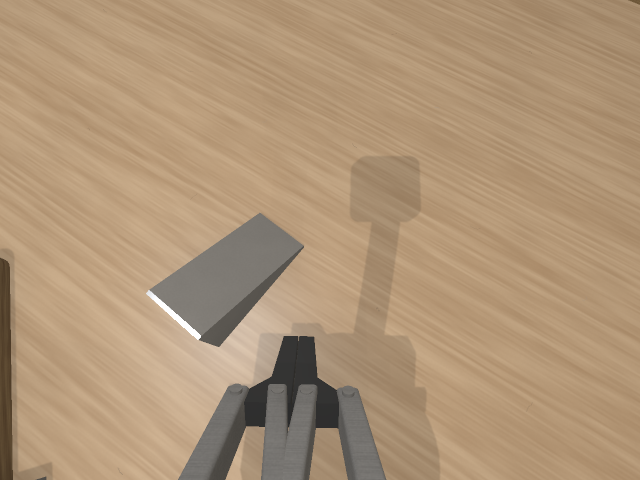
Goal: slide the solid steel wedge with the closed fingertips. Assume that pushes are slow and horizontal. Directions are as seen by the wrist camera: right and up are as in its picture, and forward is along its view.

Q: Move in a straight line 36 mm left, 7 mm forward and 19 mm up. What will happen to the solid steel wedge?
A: It slides, and turns clockwise by about 20° (seen from above).
